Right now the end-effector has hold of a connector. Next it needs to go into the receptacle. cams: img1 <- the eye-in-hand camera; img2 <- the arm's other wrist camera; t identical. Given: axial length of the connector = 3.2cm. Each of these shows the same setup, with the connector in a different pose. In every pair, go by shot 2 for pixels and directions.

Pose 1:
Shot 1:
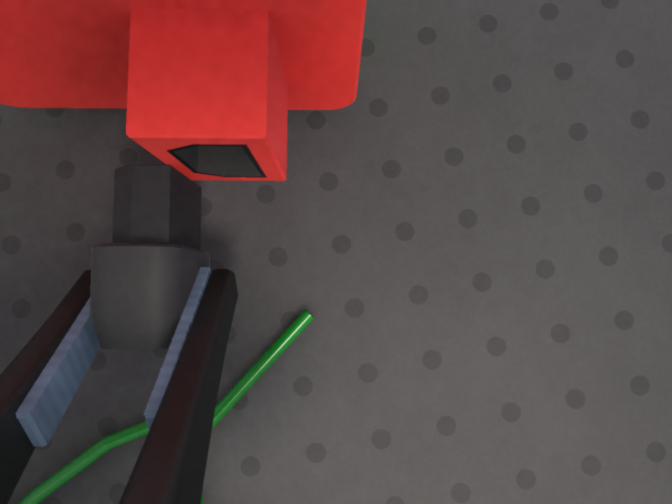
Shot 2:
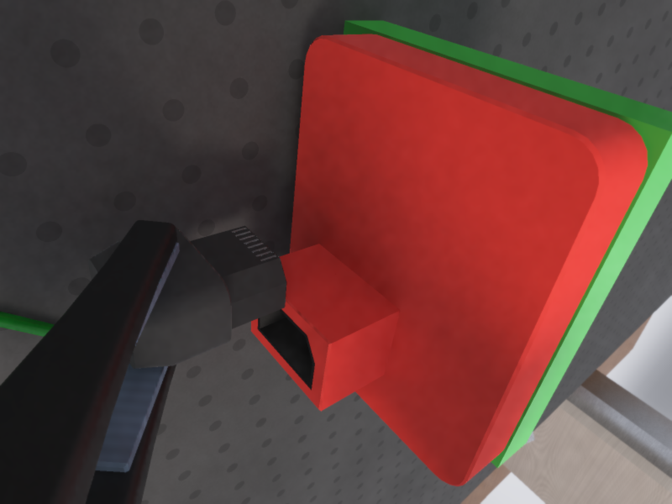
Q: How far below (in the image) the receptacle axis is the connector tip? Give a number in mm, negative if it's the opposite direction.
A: -17
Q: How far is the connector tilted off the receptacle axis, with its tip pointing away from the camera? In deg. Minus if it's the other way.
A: -1
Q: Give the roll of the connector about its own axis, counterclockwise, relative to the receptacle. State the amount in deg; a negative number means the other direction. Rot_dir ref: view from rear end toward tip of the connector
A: 0
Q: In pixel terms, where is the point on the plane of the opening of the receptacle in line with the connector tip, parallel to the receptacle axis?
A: [262, 261]

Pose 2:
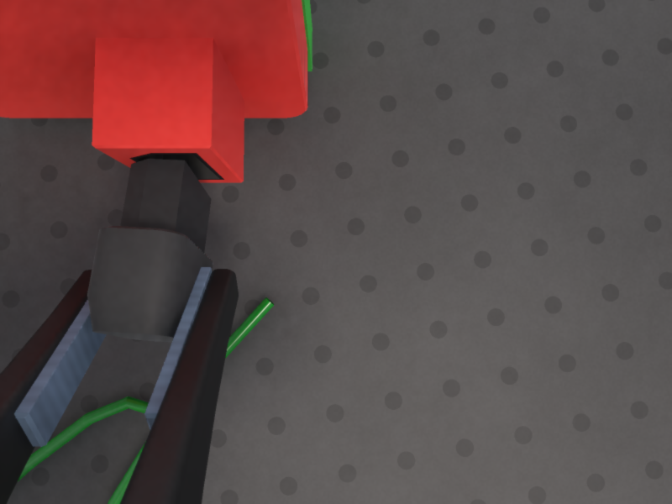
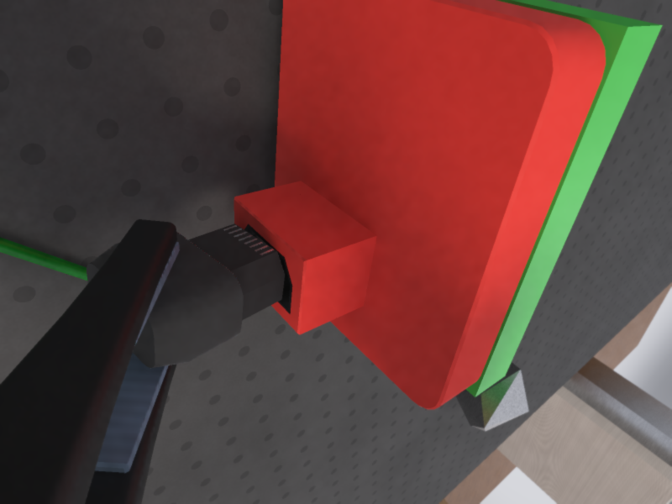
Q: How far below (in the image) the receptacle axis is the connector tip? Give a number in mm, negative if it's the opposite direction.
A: -2
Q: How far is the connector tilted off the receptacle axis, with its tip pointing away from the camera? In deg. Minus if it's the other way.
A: 10
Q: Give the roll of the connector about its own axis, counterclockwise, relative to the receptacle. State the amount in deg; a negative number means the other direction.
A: 0
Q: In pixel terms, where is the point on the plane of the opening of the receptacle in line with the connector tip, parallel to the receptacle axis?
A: [261, 255]

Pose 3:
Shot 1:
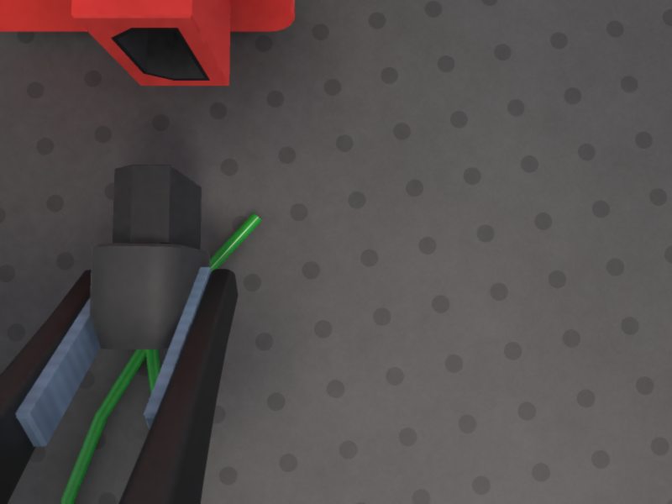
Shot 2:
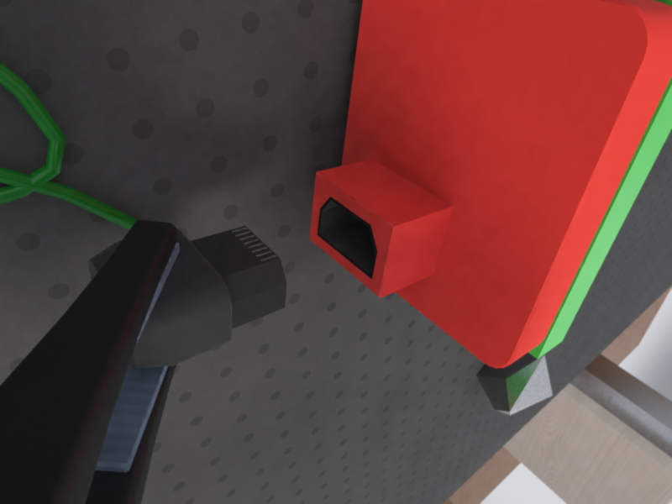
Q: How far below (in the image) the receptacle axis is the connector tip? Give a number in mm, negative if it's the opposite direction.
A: 0
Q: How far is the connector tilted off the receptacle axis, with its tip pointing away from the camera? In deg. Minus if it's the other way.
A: 0
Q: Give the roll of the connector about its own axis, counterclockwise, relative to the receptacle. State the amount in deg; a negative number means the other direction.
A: 0
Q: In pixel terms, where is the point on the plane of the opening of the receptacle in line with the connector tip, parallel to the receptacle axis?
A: [346, 233]

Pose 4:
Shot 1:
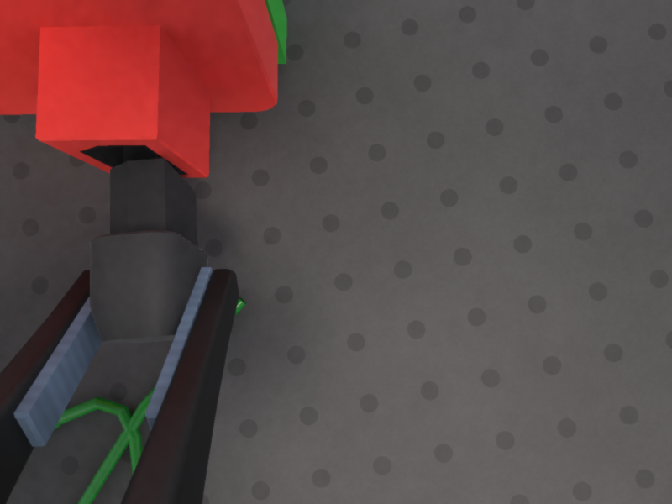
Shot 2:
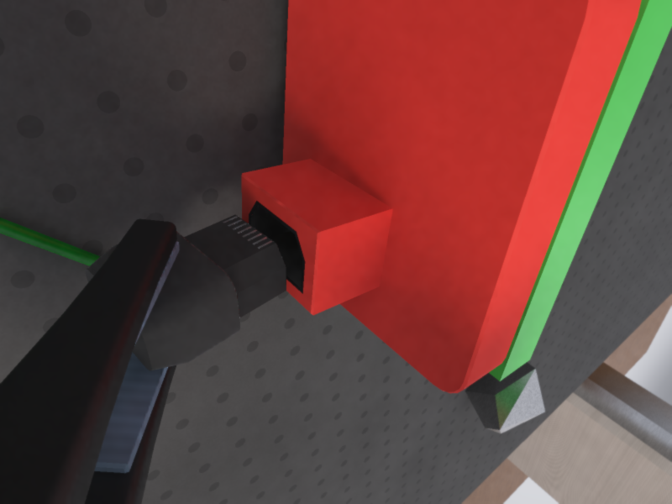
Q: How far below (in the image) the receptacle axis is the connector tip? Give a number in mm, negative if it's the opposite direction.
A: 0
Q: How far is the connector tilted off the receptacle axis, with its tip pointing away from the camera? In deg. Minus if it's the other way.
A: 2
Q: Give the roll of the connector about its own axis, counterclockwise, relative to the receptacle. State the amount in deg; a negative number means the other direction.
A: -2
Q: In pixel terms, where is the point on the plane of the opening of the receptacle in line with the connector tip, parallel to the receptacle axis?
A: [267, 245]

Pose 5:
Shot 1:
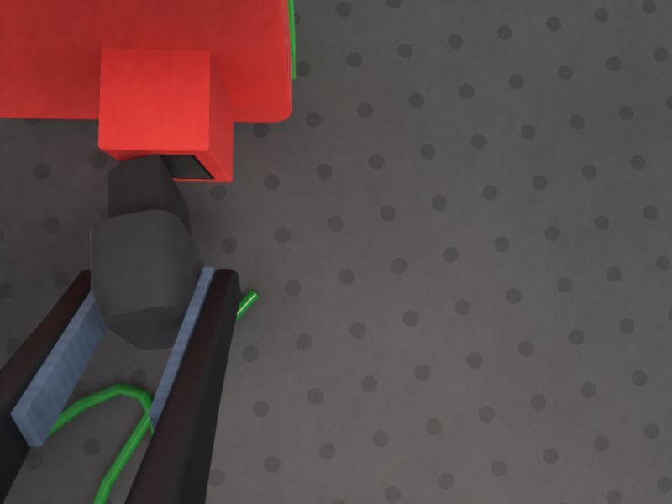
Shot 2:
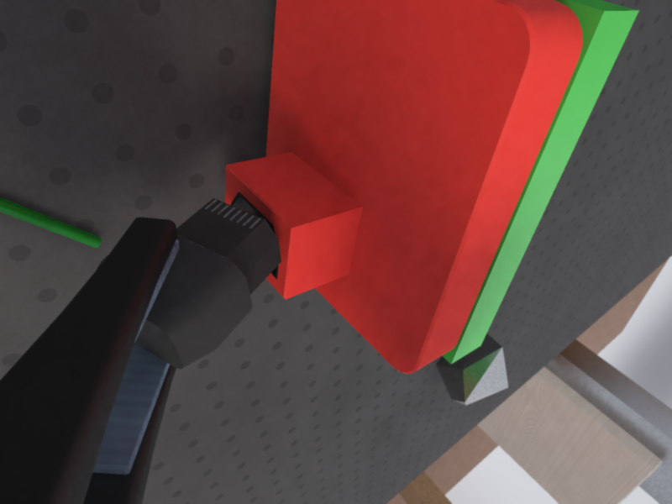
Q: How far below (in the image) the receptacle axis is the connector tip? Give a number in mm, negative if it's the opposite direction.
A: -2
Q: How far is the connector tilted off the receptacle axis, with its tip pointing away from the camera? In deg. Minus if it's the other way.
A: 10
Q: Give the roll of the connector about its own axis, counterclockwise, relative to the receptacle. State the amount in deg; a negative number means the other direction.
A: 1
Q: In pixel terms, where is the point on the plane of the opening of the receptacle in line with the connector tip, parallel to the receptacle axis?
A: [261, 221]
